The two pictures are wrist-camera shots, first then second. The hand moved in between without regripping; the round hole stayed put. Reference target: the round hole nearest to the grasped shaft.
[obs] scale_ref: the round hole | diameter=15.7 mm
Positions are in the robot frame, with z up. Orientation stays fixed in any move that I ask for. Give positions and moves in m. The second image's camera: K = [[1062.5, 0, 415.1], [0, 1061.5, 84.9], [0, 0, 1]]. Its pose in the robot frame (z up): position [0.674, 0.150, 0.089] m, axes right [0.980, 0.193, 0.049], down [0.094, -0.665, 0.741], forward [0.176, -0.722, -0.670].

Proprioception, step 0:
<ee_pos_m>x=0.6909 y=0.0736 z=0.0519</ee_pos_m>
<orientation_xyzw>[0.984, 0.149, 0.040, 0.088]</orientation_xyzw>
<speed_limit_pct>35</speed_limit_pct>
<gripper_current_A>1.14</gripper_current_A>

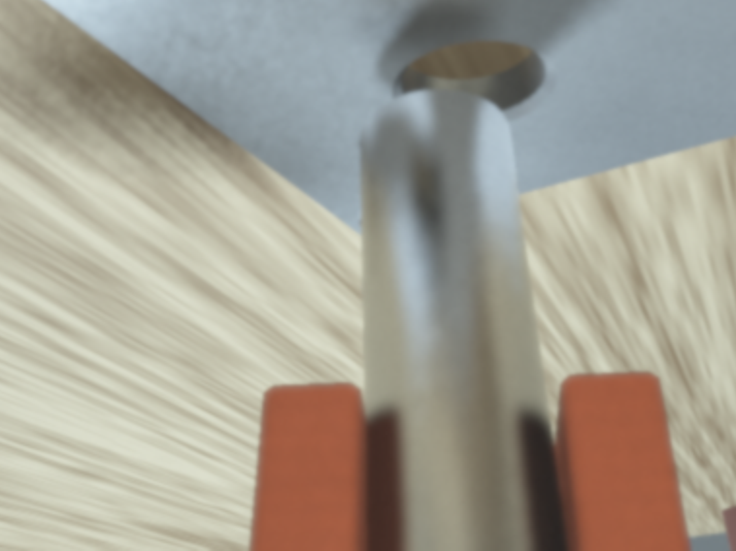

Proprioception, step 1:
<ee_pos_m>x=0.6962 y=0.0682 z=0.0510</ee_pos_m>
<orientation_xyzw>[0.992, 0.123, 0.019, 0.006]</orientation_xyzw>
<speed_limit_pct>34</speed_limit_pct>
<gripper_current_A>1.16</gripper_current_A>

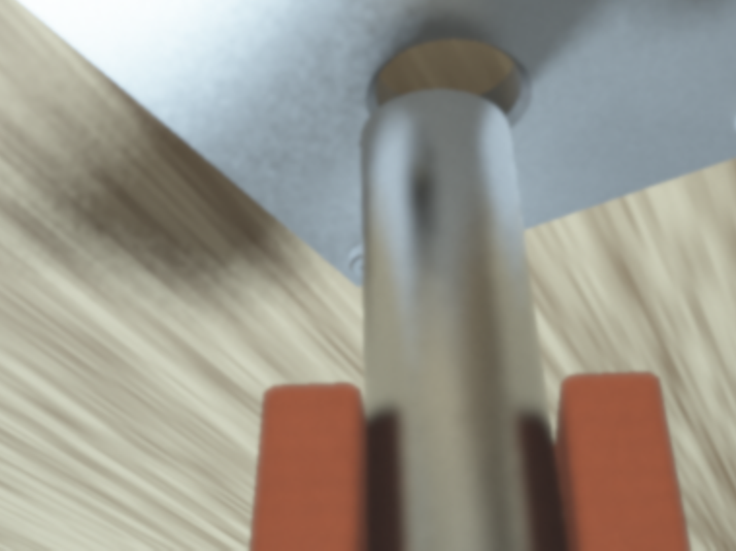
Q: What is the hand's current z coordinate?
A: 0.0510 m
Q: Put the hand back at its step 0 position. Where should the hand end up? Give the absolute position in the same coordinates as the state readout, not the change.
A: x=0.6909 y=0.0736 z=0.0519
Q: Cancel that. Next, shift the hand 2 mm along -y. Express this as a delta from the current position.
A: x=0.0000 y=-0.0020 z=0.0000
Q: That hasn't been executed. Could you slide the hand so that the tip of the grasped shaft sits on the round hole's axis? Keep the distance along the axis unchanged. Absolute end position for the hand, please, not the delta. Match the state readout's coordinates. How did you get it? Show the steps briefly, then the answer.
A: Now at x=0.6962 y=0.0682 z=0.0510
Move by x=0.0018 y=0.0004 z=0.0000
x: 0.6962 + 0.0018 = 0.6980
y: 0.0682 + 0.0004 = 0.0686
z: 0.0510 + 0.0000 = 0.0510
Answer: x=0.6980 y=0.0686 z=0.0510
